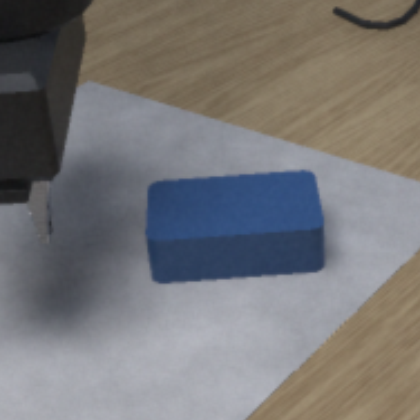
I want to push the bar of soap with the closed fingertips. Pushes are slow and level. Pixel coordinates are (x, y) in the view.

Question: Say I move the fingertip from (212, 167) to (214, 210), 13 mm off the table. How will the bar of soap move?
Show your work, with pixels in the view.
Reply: In the view, it goes mostly down.
The center of mass is at (234, 225).
The push's line passes left of the center of mass.
Pushing down, left of the center of mass, turns it counterclockwise.
Answer: It slides, and turns counterclockwise by about 15° (seen from above).
